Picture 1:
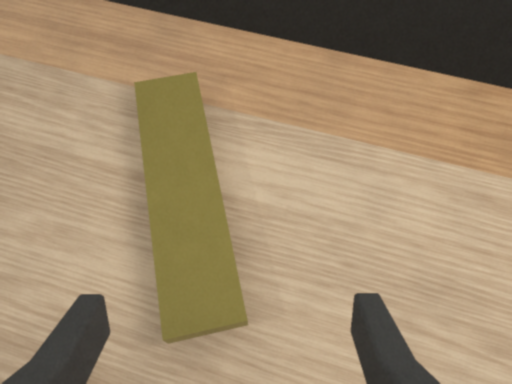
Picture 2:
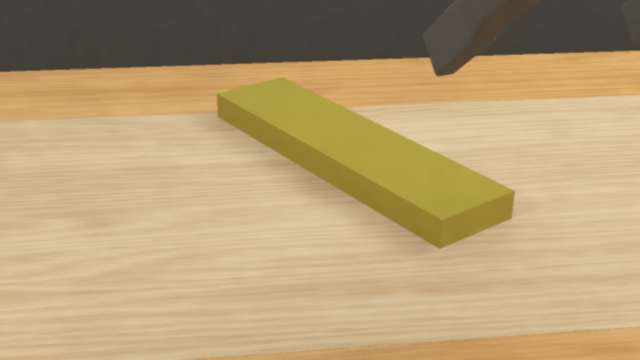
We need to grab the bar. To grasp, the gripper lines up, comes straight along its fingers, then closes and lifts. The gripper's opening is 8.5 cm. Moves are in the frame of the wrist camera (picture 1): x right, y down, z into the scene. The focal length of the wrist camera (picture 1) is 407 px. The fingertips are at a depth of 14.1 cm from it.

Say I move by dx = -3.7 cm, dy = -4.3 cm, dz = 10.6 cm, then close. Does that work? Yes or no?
Yes

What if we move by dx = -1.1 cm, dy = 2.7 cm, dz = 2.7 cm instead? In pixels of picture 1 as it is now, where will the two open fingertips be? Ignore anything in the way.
(104, 361) and (309, 360)

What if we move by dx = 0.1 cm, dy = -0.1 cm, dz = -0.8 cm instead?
(101, 318) and (359, 317)
